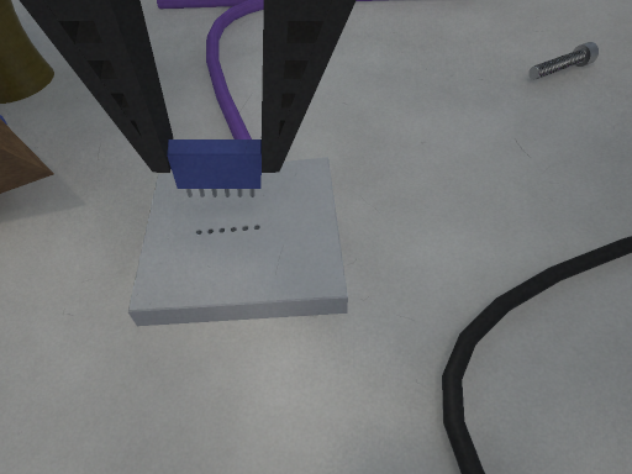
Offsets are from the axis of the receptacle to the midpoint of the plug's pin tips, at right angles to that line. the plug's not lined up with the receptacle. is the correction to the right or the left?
to the left
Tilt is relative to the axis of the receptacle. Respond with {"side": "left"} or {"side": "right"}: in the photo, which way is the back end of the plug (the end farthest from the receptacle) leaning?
{"side": "right"}
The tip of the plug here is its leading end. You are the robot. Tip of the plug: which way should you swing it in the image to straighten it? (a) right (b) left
a
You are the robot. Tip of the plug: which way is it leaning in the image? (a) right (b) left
b
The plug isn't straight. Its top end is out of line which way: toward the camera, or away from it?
toward
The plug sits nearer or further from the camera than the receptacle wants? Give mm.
Further, 2.2 mm.
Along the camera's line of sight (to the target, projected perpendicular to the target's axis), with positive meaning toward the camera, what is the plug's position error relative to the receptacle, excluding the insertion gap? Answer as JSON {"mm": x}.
{"mm": -2.2}
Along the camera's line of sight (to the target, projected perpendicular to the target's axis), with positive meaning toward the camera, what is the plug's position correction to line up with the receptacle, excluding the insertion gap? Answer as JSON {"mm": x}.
{"mm": 2.2}
